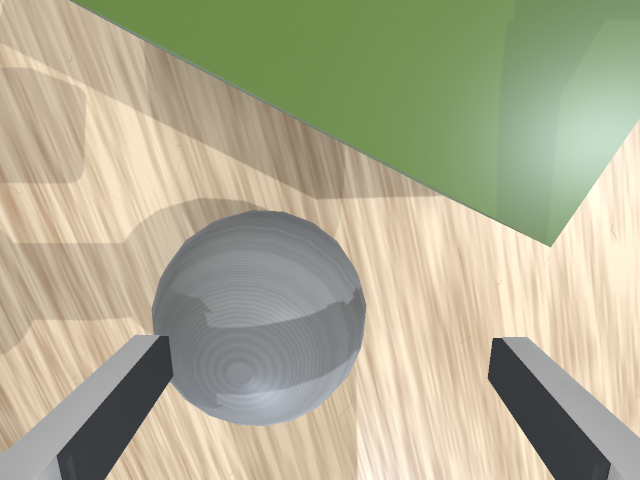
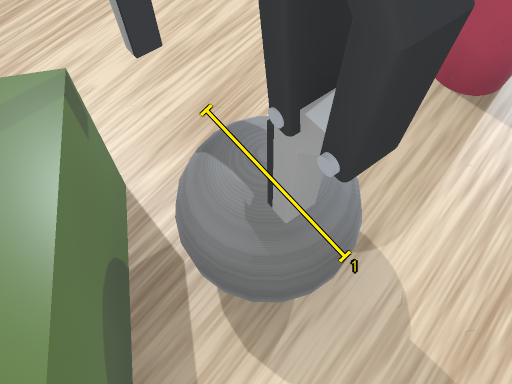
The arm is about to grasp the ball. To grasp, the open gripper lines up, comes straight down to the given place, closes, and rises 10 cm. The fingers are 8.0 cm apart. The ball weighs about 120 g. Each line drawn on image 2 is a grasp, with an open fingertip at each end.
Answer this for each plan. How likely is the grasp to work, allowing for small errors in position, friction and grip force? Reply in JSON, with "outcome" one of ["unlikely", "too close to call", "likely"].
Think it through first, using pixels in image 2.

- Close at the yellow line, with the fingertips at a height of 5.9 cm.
Open fingertips: (206, 110) and (344, 256)
Way in: clear.
The fingers overlap it by 1.4 cm from their tips.
They meet a corner or a slope.
That's too steep for friction to hold.
Answer: {"outcome": "unlikely"}
